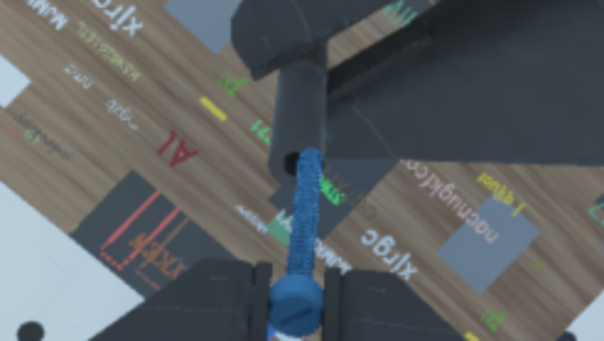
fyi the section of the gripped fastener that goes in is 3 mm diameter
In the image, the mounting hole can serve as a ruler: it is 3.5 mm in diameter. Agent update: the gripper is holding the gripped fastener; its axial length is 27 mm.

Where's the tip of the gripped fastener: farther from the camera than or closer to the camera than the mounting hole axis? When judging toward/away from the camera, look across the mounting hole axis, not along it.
Closer
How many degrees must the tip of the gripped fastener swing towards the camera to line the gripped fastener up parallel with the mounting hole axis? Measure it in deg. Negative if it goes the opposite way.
-1
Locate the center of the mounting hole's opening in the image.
[295, 164]
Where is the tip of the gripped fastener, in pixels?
[310, 157]
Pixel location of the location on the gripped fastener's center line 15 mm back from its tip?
[302, 238]
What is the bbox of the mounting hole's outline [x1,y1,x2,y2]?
[282, 152, 309, 176]
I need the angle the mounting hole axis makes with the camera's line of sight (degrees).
35
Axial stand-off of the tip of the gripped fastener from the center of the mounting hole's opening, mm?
0.2 mm
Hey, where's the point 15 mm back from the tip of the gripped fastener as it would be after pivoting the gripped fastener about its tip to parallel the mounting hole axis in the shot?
[306, 237]
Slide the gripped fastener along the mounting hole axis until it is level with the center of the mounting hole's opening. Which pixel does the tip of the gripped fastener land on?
[310, 156]
